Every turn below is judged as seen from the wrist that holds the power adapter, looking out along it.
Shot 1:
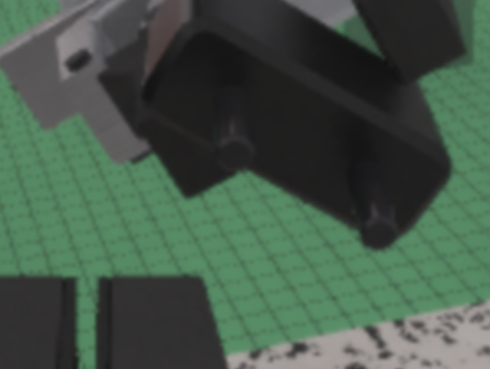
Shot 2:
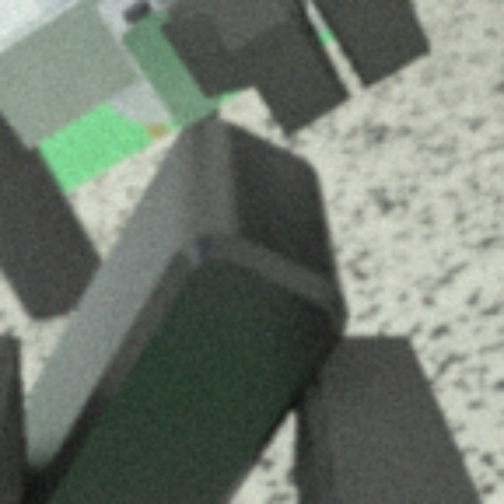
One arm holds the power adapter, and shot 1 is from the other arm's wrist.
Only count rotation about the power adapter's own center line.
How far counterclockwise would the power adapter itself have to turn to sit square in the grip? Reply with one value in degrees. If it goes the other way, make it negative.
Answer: +28
